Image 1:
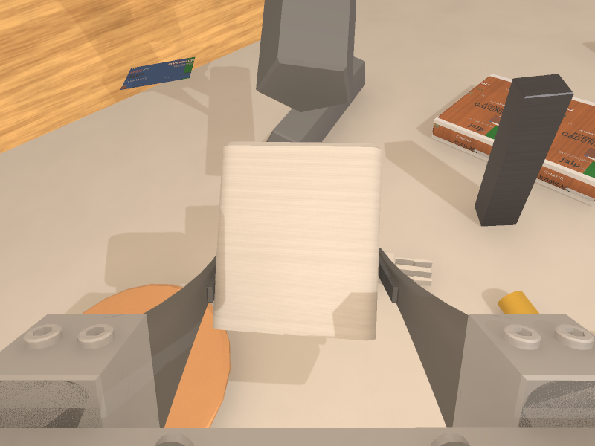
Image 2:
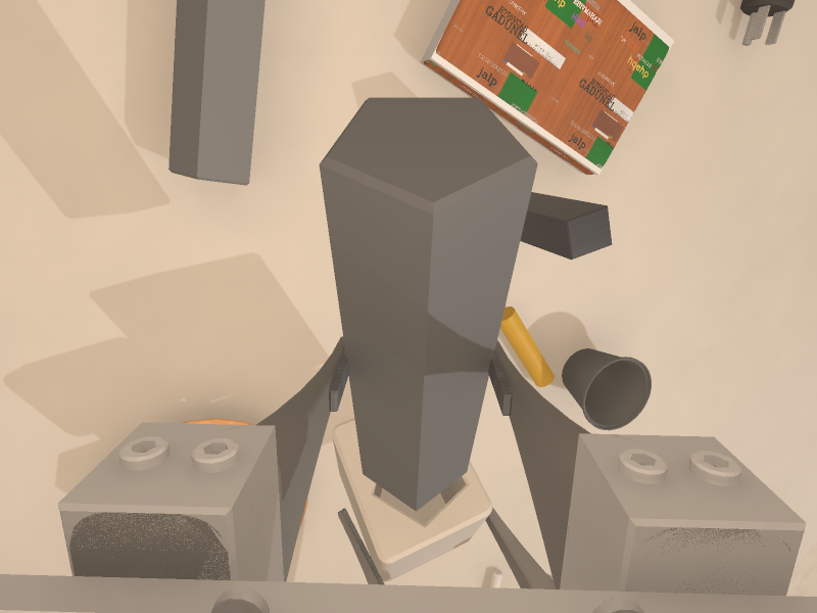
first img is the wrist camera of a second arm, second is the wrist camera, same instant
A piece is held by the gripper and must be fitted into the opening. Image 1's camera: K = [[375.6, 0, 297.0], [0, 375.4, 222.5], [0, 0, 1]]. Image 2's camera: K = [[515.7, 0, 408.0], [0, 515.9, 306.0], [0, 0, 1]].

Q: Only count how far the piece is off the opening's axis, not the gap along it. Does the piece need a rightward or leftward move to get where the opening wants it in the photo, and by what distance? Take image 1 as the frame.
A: Rightward, 4.1 mm
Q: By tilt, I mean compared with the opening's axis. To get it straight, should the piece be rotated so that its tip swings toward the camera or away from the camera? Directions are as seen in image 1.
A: Away from the camera
